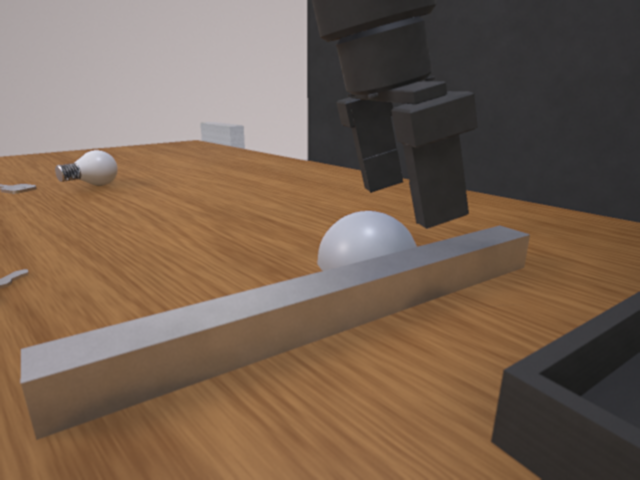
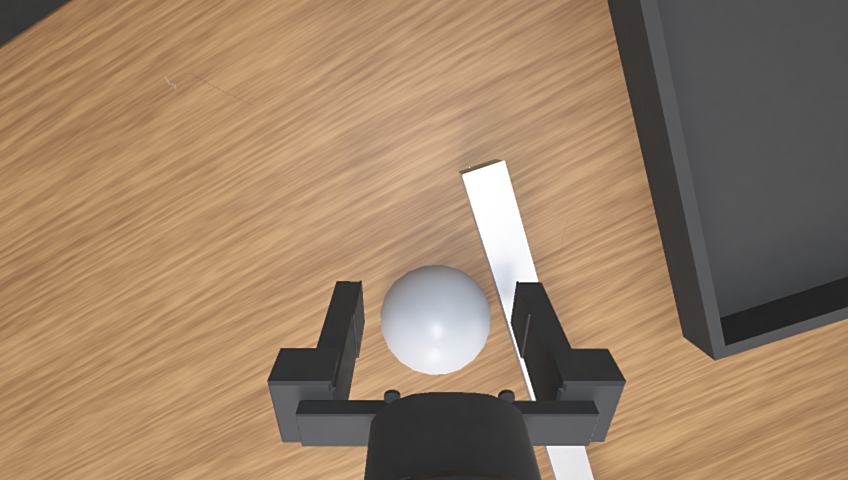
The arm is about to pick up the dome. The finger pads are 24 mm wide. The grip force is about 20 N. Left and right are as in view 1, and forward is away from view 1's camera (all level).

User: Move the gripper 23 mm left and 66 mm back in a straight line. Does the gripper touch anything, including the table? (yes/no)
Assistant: no
